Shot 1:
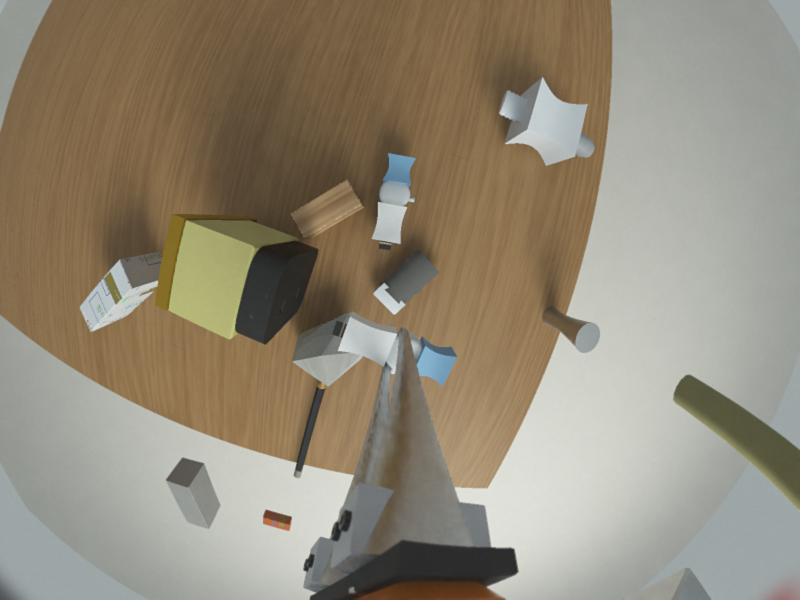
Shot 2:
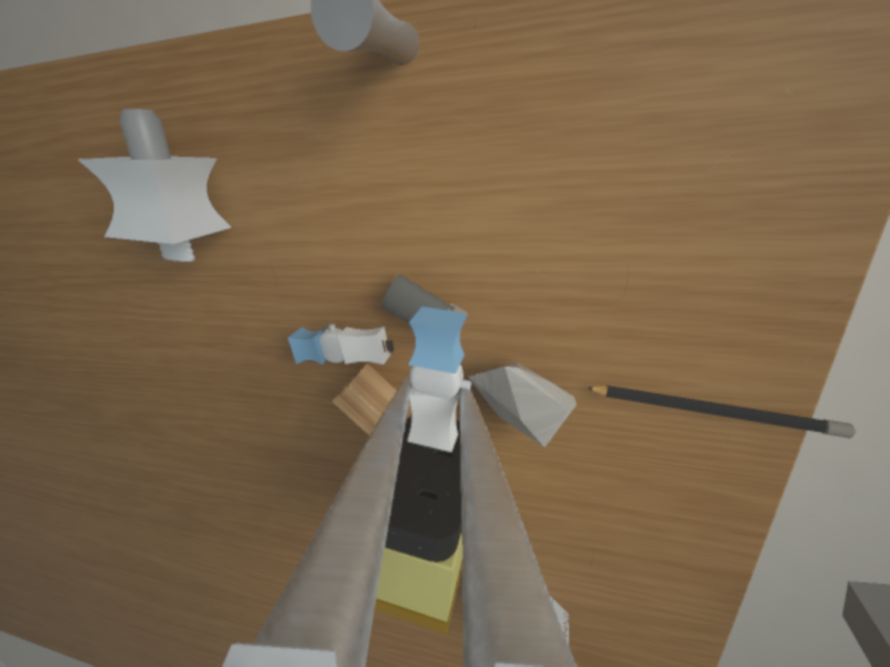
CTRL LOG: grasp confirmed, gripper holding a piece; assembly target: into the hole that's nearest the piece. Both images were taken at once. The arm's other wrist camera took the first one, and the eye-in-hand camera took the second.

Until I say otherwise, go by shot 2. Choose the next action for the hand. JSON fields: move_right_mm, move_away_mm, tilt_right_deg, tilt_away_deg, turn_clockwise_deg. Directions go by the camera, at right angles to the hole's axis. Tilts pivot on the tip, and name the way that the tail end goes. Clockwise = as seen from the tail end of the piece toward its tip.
{"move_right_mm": -0.4, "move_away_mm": 0.3, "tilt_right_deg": 0, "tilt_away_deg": 0, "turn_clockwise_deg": 0}
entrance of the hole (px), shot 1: [282, 305]
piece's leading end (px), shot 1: [334, 326]
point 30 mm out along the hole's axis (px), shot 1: [335, 326]
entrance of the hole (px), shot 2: [428, 494]
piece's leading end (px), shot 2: [432, 447]
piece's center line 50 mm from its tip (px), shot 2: [437, 351]
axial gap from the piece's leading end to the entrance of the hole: 29.7 mm
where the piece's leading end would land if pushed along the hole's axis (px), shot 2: [429, 494]
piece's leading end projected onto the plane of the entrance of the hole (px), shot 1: [282, 306]
